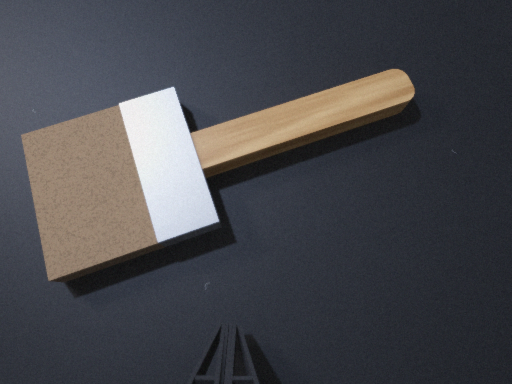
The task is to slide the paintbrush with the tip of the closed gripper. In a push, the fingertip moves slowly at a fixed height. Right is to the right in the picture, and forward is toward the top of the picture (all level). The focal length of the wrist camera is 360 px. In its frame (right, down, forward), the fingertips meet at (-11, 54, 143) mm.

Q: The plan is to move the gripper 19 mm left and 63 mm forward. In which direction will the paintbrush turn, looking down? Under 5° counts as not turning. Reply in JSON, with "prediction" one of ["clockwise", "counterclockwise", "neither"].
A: {"prediction": "neither"}

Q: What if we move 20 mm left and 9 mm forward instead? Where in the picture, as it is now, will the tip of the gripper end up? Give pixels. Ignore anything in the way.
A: (181, 305)

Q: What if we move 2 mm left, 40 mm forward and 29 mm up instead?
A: (219, 215)

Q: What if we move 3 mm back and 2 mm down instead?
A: (229, 338)
